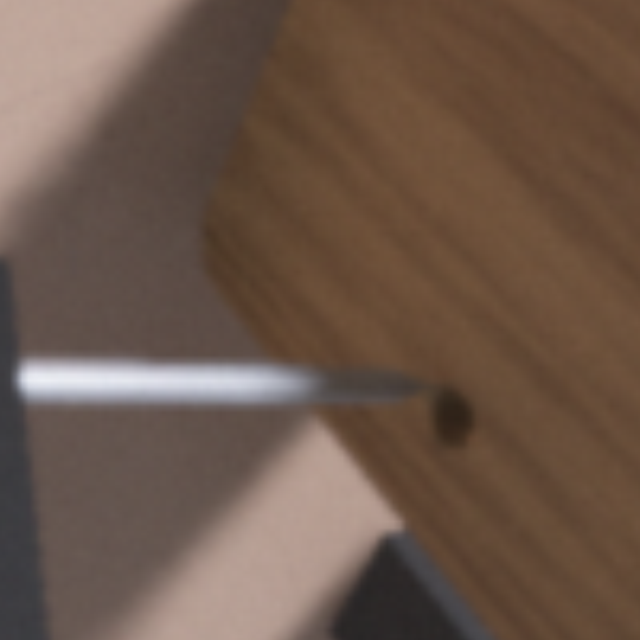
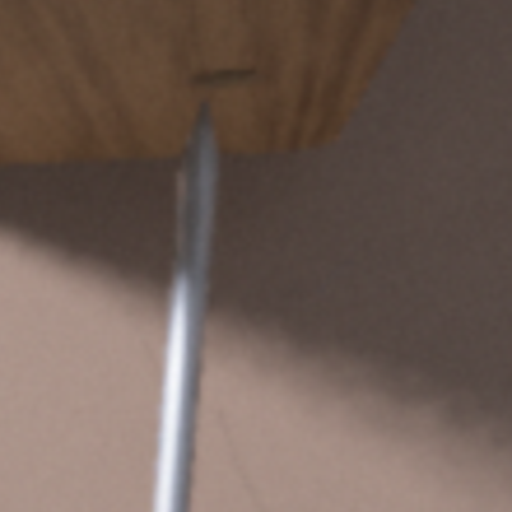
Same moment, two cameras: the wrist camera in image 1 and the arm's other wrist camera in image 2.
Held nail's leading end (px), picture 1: (429, 386)
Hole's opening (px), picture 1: (446, 420)
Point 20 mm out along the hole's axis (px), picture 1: (280, 437)
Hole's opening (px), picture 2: (228, 78)
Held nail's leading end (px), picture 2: (204, 100)
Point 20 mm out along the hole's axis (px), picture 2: (235, 303)
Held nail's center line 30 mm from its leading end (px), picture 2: (178, 426)
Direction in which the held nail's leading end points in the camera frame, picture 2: [0.08, -1.00, -0.05]
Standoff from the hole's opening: 1.3 mm
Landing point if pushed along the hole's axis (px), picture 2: (204, 86)
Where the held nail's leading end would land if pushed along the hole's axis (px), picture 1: (439, 385)

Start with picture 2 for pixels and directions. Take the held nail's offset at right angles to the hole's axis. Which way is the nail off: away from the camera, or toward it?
away

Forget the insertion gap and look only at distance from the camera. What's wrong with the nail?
Too far from the camera.

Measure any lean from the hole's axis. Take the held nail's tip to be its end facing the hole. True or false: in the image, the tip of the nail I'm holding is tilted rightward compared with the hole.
True

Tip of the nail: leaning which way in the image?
Right

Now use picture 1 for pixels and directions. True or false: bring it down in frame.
True

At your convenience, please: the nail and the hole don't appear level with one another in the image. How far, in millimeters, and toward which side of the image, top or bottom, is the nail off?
Toward the top, 3.4 mm
